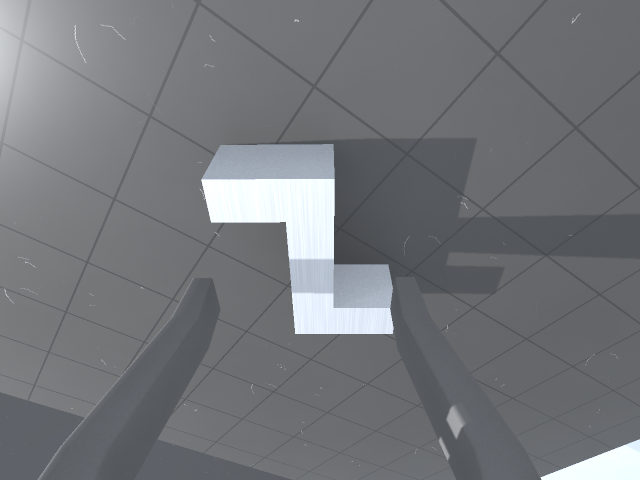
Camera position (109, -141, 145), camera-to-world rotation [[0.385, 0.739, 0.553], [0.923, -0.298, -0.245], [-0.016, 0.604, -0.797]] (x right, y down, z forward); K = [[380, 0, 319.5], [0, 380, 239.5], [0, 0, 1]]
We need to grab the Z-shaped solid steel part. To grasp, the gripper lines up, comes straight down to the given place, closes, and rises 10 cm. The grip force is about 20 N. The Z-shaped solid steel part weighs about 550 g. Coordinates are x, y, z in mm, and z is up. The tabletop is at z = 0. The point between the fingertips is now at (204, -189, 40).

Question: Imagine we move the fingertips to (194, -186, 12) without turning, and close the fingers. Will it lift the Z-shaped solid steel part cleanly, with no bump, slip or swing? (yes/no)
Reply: yes

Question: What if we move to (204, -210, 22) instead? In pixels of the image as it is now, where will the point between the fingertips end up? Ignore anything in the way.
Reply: (262, 277)

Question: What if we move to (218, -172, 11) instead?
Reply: (354, 261)

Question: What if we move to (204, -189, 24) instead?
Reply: (305, 266)
